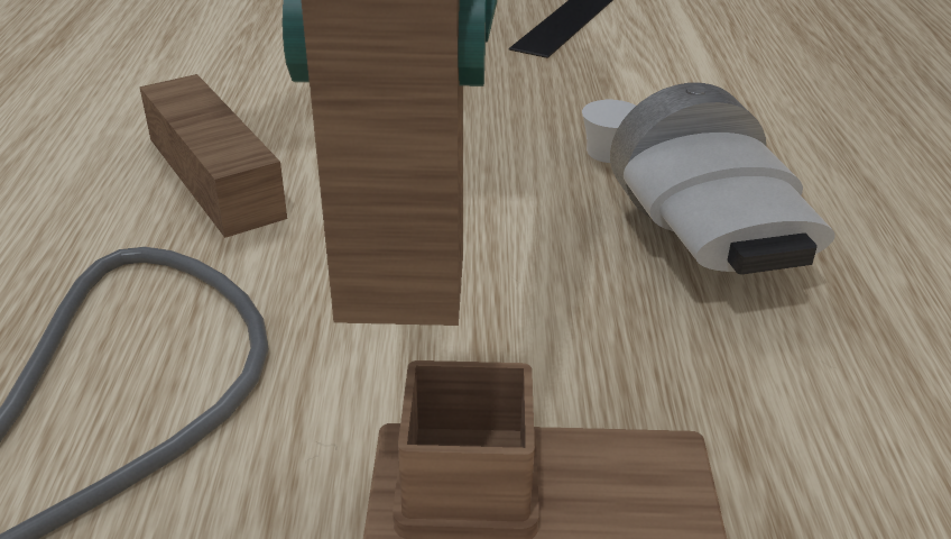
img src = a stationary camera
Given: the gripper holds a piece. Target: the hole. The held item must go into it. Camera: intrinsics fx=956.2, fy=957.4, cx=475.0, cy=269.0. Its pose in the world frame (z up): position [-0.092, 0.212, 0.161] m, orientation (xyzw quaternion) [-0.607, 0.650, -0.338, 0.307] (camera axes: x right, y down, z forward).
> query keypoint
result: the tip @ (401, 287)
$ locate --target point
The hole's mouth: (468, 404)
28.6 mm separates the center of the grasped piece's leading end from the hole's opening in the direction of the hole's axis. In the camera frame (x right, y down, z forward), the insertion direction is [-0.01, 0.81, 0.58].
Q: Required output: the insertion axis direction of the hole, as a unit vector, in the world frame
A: [0.00, 0.00, -1.00]

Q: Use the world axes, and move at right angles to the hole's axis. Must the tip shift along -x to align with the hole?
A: yes

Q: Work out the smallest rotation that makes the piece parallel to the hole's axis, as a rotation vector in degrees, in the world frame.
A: [0, 0, 0]

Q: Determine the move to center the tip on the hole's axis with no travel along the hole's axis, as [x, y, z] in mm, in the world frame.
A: [-6.8, -13.9, 0.0]

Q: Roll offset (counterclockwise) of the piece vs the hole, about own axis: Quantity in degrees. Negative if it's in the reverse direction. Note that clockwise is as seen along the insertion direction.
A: 0

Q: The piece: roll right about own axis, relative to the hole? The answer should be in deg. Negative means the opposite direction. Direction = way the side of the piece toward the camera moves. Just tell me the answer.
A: 0

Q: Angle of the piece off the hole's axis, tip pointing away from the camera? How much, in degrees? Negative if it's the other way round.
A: 0

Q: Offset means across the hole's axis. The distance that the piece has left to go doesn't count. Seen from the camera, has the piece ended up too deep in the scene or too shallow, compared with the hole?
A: Too deep

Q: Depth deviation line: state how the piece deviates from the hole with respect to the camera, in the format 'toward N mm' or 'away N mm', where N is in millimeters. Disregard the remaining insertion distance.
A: away 6 mm

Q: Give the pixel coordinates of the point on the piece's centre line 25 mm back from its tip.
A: (396, 184)

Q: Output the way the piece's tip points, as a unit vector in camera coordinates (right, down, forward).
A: [-0.01, 0.81, 0.58]

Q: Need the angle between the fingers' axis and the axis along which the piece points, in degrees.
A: 56

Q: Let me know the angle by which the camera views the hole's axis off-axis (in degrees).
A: 46

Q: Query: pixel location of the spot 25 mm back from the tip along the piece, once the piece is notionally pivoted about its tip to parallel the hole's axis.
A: (397, 185)

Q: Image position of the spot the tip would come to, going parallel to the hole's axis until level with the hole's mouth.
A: (405, 386)

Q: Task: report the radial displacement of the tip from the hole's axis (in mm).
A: 15
